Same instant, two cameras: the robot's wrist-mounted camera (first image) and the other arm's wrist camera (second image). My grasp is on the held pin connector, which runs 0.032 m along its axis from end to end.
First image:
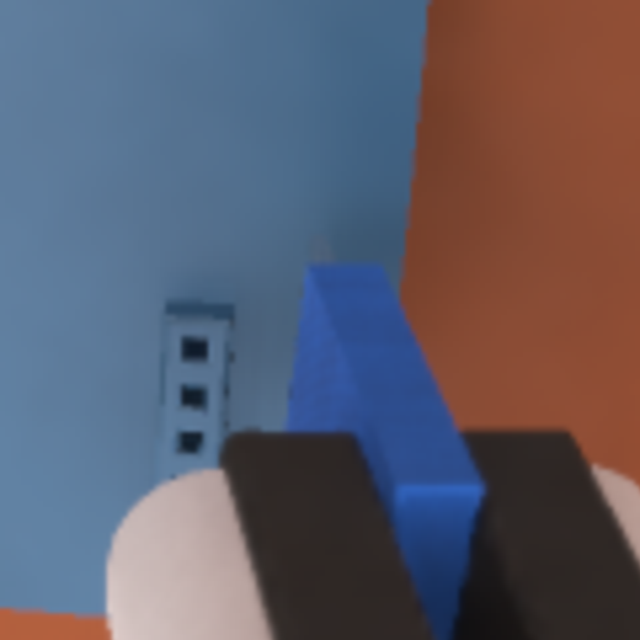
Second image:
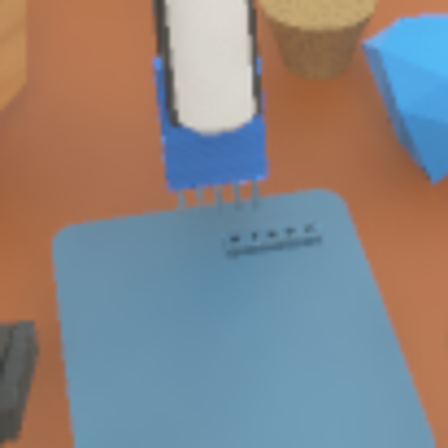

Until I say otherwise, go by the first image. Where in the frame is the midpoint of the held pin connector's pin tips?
x=303, y=342

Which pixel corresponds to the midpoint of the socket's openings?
x=189, y=443

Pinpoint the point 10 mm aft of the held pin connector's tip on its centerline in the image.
x=334, y=423

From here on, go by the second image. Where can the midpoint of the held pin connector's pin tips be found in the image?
x=219, y=211

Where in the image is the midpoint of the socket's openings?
x=271, y=233

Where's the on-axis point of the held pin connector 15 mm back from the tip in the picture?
x=213, y=141

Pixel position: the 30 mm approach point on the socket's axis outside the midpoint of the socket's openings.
x=272, y=102

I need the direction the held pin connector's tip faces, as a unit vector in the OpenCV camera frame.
[0.08, 0.83, 0.55]

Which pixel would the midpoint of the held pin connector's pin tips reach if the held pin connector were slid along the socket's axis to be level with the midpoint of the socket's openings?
x=219, y=215

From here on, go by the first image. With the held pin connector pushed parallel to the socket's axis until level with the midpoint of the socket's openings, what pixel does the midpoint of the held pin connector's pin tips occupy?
x=303, y=335

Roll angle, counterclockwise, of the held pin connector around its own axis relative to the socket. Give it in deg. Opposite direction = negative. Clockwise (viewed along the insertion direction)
-2

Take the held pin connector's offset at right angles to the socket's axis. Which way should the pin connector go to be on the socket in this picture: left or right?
left

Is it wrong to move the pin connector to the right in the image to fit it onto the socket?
Yes

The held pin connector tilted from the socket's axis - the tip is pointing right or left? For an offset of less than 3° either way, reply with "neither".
left

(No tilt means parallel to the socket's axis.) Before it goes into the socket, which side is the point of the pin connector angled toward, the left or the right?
It's angled toward the left.

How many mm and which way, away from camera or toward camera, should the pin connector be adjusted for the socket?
9 mm away from the camera.

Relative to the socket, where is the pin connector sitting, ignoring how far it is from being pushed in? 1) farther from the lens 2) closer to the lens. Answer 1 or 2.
2

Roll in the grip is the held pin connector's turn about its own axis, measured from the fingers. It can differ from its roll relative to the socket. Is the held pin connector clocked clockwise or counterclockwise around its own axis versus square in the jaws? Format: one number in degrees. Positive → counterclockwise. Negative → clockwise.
0
